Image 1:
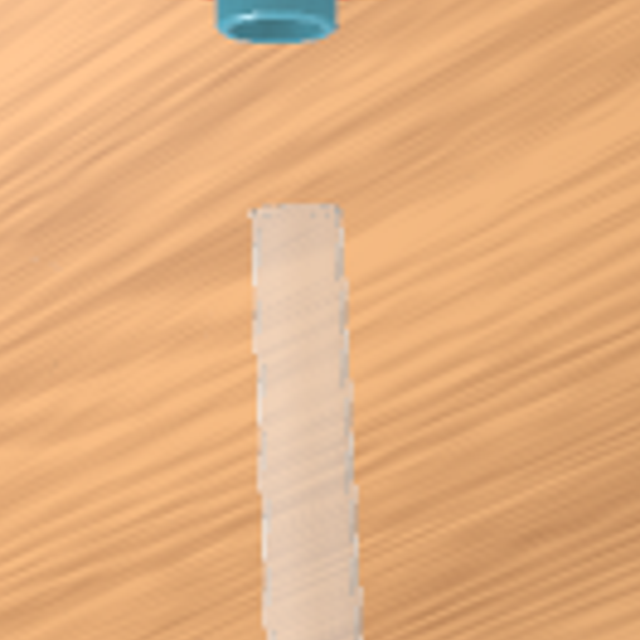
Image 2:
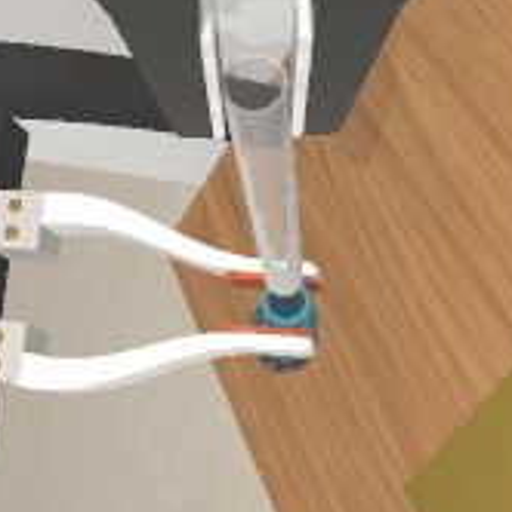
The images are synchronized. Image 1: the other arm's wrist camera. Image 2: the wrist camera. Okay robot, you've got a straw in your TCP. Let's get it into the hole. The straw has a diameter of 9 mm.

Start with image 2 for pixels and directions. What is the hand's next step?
Swing the straw's rear end 2 deg right and 2 deg down in the image, pivoting on its leading end. Shift the straw 1 mm right and 2 mm down in the image. Then push it straight in.
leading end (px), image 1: [296, 211]
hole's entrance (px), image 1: [276, 30]
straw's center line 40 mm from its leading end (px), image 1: [313, 633]
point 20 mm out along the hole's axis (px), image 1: [276, 228]
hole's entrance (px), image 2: [286, 299]
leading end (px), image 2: [284, 277]
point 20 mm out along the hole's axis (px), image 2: [287, 284]
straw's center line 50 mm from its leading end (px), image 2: [274, 214]
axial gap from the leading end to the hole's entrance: 18 mm
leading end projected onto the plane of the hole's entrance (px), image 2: [283, 292]
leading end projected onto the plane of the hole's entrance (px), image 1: [295, 28]
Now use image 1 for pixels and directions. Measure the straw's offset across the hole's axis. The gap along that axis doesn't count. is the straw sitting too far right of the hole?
yes
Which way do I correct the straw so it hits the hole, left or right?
left
